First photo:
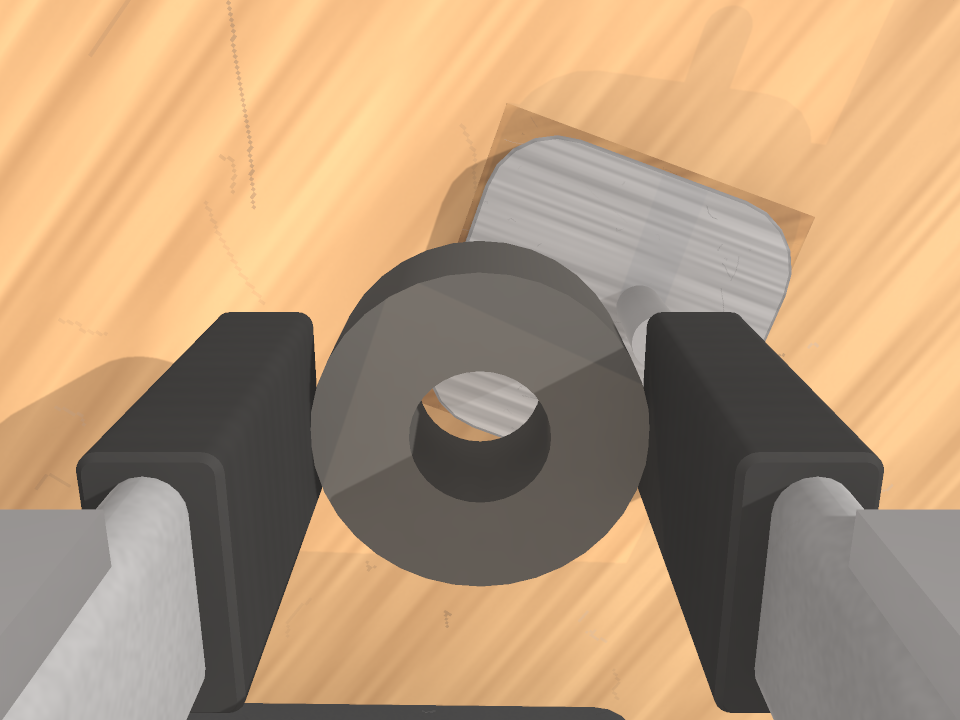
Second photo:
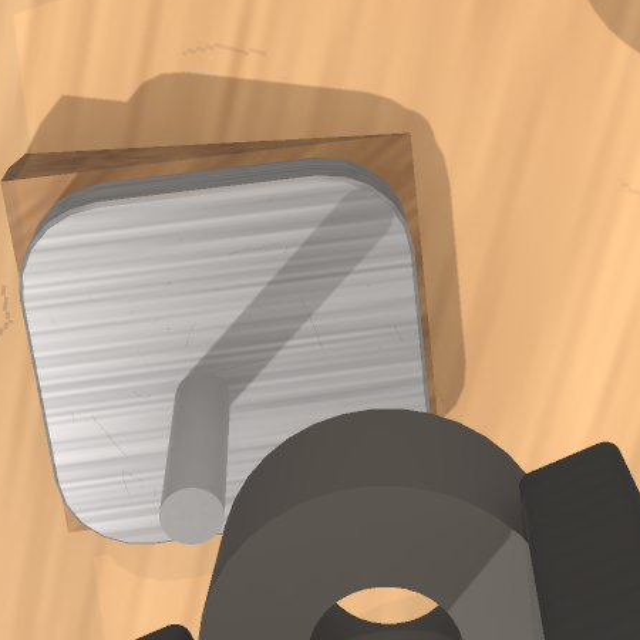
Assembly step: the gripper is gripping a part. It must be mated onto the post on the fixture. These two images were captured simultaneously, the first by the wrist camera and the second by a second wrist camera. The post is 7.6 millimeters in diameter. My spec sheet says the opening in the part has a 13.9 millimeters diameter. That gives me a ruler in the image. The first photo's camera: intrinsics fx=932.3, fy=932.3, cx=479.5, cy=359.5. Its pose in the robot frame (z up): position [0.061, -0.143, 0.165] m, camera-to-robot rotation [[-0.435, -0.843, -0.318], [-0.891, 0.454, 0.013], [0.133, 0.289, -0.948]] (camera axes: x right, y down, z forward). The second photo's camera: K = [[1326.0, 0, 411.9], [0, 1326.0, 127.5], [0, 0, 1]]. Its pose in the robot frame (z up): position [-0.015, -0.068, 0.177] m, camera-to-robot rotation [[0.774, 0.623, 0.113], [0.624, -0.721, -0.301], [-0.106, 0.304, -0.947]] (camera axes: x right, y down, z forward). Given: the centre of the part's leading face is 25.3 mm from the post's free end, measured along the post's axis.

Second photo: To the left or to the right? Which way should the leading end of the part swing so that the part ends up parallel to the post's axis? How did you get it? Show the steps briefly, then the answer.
Leading end at [388, 561]
10 mm back along its center line: [387, 621]
If it were straight, that would be at [398, 626]
The difference has a component of 11.2 px to the left
At about 10.82 px/mm, that's 11.2 / 10.82 = 1.0 mm
Its tail end leans asin(1.0 / 10) = 6° that way, so its leading end points to the right
Final answer: Left

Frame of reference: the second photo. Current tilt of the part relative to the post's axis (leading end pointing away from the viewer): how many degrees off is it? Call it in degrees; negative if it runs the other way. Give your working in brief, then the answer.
Leading end at [388, 561]
10 mm back along its center line: [387, 621]
If it were straight, that would be at [398, 626]
The difference has a component of 5.4 px toward the viewer
At about 9.23 px/mm, that's 5.4 / 9.23 = 0.6 mm
Its tail end leans asin(0.6 / 10) = 3° that way, so its leading end points away from the viewer
Final answer: 3

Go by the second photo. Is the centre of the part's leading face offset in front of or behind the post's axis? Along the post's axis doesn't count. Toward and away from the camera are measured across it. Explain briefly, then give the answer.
The second photo: leading end at [388, 561], post at [191, 516]
The first photo: leading end at [480, 384], post at [659, 343]
Let g be the gap along the axis, d the offset away from the second photo's camera, and s the offset to the right in the second photo
s ≈ 21.0 mm
In the second photo it looks 3.4 mm out along the axis: 0.54 g + 0.83 d - 0.1 s = 3.4
In the first photo it looks -6.0 mm out along the axis: 0.23 g - 0.53 d - 0.82 s = -6.0
Solving: g = 25.6 mm, d = -10.0 mm
Final answer: In front
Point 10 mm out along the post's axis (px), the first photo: [669, 359]
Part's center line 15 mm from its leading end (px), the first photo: [480, 436]
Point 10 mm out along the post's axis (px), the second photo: [187, 567]
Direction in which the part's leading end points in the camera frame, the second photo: [0.00, -0.23, 0.97]
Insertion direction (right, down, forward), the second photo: [-0.11, -0.29, 0.95]
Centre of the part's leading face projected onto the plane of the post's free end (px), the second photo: [369, 433]
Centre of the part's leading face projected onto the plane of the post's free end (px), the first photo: [492, 340]
